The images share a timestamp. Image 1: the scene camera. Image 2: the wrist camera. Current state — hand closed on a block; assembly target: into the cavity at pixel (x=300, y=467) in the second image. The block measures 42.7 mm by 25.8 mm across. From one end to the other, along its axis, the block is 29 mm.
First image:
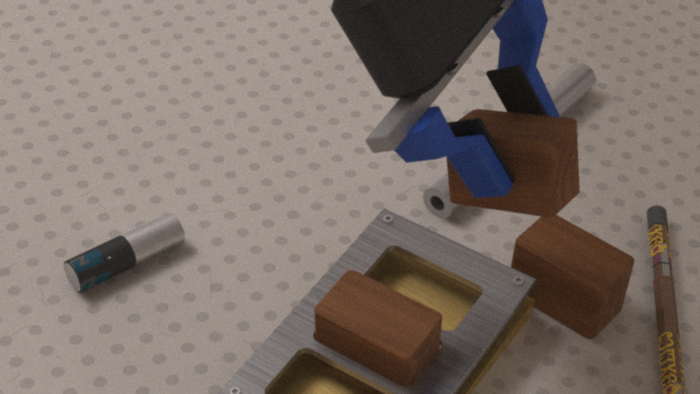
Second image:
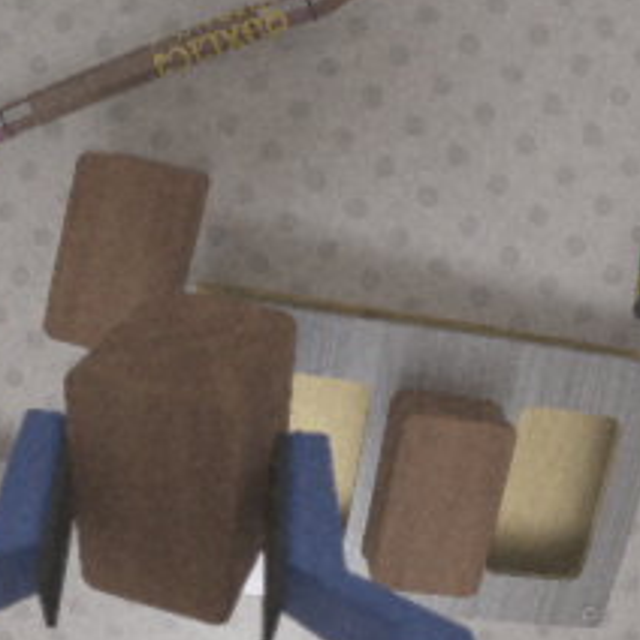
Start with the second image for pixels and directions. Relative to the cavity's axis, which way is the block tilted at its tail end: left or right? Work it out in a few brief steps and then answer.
Leading end at (217, 408)
20 mm back along its center line: (171, 476)
If it were straight, that would be at (209, 448)
The difference has a component of 39.7 px left
At about 6.67 px/mm, that's 39.7 / 6.67 = 6.0 mm
Its tail end leans asin(6.0 / 20) = 17° that way, so its leading end points right
Final answer: left

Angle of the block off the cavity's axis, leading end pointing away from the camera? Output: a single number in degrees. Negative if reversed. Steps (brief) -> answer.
Leading end at (217, 408)
20 mm back along its center line: (171, 476)
If it were straight, that would be at (209, 448)
The difference has a component of 32.8 px away from the camera
At about 6.23 px/mm, that's 32.8 / 6.23 = 5.3 mm
Its tail end leans asin(5.3 / 20) = 15° that way, so its leading end points towards the camera
Final answer: -15

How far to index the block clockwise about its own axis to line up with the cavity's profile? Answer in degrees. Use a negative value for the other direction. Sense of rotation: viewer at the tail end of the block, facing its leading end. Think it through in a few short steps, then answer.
Across its leading end, its midline runs from (150, 393) to (287, 424)
Matched to the cavity, that would run from (150, 391) to (286, 426)
So it's rolled about 2° counterclockwise
Final answer: +2

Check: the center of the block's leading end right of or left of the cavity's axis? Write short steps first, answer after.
Leading end at (217, 408), cavity at (300, 467)
Gap along the axis ≈ 48.0 mm
Pushed straight in, it lands at (228, 346)
Its miss has a component of 71.8 px left
Scale that way ≈ 4.41 px/mm
Offset = 71.8 / 4.41 = 16.3 mm
Final answer: left

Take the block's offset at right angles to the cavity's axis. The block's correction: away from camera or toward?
Away from the camera.

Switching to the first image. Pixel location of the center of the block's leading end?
(514, 197)

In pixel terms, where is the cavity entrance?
(420, 286)

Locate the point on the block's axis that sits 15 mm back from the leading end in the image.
(512, 159)

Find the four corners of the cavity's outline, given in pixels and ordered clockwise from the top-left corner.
(391, 242), (486, 288), (451, 333), (354, 285)

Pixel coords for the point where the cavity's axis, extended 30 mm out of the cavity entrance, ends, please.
(423, 234)

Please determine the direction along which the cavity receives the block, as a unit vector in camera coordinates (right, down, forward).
[0.00, 0.70, 0.71]

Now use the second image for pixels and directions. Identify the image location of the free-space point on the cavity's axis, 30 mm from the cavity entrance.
(305, 520)

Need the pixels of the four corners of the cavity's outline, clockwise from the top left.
(254, 367), (374, 384), (341, 558), (229, 544)

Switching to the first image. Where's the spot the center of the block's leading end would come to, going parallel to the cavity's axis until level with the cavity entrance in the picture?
(503, 282)

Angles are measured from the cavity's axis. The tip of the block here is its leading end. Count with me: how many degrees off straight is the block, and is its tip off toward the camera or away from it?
22 degrees, toward the camera.
